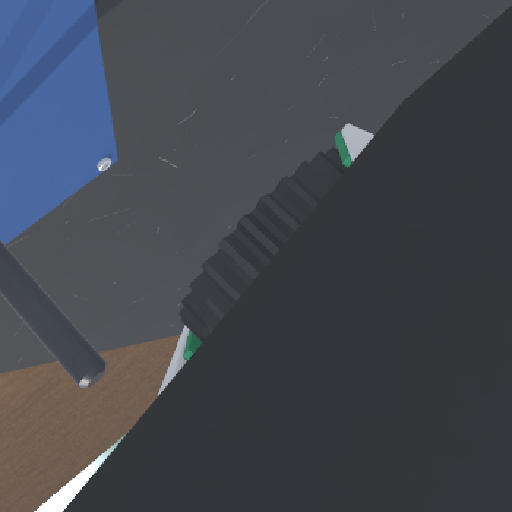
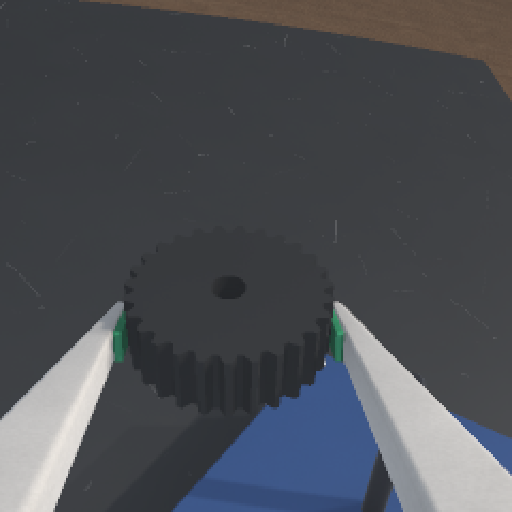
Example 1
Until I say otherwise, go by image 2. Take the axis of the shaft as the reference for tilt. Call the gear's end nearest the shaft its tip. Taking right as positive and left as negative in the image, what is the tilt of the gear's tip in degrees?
2°

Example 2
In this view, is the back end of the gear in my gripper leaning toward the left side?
Yes

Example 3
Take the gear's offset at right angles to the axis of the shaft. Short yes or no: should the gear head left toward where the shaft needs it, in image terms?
No
